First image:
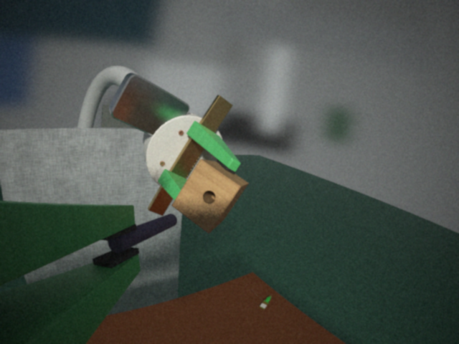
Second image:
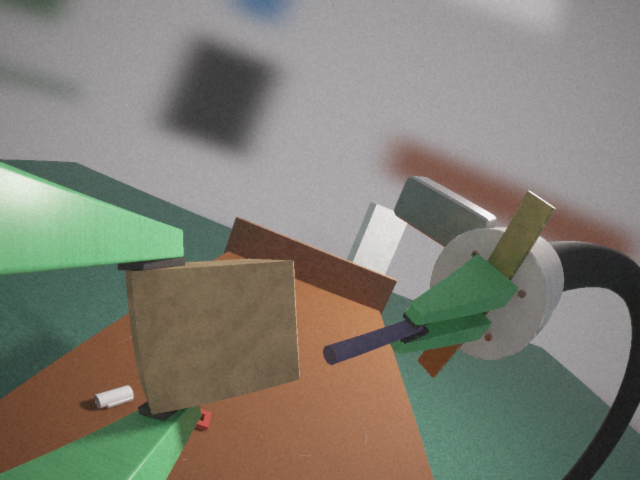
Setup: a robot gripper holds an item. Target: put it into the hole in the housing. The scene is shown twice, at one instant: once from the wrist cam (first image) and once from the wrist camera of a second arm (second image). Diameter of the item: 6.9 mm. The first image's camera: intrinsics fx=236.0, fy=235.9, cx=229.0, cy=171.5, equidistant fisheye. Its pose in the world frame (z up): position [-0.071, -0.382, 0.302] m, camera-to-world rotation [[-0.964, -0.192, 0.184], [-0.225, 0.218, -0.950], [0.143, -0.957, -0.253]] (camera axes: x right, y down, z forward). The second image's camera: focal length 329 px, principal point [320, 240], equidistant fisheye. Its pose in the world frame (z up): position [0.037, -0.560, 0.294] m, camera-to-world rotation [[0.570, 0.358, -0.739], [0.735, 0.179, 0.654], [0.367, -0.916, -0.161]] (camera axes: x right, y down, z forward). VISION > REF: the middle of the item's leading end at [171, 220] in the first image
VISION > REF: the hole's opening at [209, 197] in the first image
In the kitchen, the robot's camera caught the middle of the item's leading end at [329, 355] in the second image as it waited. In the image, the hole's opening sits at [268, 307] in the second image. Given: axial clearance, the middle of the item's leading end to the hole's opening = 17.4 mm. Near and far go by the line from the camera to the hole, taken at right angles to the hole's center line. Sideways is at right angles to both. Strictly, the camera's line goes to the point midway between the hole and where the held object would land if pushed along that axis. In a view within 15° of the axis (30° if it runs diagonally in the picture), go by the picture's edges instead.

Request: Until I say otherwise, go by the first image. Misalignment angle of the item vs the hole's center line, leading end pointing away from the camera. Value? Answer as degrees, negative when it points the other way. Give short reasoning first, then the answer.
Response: Leading end at [171, 220]
30 mm back along its center line: [141, 232]
If it were straight, that would be at [140, 233]
The difference has a component of 0.9 px closer to the camera
At about 1.94 px/mm, that's 0.9 / 1.94 = 0.5 mm
Its tail end leans asin(0.5 / 30) = 1° that way, so its leading end points farther from the camera
Answer: 1

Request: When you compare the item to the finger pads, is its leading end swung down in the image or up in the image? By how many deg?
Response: 0 degrees

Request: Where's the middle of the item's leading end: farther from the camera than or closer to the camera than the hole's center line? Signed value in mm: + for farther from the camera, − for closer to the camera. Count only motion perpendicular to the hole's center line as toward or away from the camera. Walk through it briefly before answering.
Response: The first image: leading end at [171, 220], hole at [209, 197]
The second image: leading end at [329, 355], hole at [268, 307]
Let g be the gap along the axis, d the offset away from the first image's camera, and s the offset downward in the first image
s ≈ 3.4 mm
In the first image it looks 23.0 mm out along the axis: 0.29 g + 0.96 d - 0.04 s = 23.0
In the second image it looks 16.9 mm out along the axis: 0.89 g + 0.15 d - 0.43 s = 16.9
Solving: g = 17.5 mm, d = 18.8 mm
Answer: 18.8

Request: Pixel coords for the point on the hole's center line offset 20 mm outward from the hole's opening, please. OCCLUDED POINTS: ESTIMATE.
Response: [198, 201]

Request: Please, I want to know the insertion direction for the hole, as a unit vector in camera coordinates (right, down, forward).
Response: [0.19, 0.00, 0.98]

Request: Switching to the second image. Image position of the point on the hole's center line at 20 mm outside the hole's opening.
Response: [320, 299]

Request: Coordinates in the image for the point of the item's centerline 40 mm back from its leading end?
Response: [405, 328]

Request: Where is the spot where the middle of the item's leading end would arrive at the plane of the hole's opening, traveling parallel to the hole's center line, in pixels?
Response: [284, 367]

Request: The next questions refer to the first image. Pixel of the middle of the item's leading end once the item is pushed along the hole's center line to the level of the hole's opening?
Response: [183, 214]
